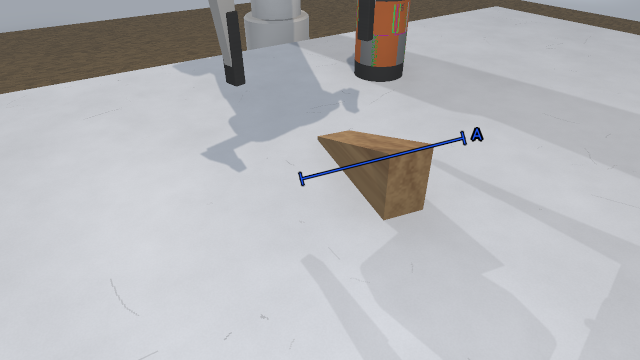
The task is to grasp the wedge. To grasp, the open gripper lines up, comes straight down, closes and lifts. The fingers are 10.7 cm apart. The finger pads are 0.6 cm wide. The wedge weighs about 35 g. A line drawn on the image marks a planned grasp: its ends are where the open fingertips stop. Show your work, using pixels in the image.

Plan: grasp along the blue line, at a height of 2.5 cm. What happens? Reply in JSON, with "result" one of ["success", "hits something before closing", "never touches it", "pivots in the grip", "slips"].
Open fingertips: (301, 178) and (463, 138)
Way in: clear.
The fingers overlap it by 1.0 cm from their tips.
Width at the pads: 2.5 cm
Once gripped, the pads press on it head-on.
Weight: about 35 g
Center of mass: (375, 162), 1.3 cm horizontally from the middle of where it's gripped
The pads can hold that.
Answer: {"result": "success"}
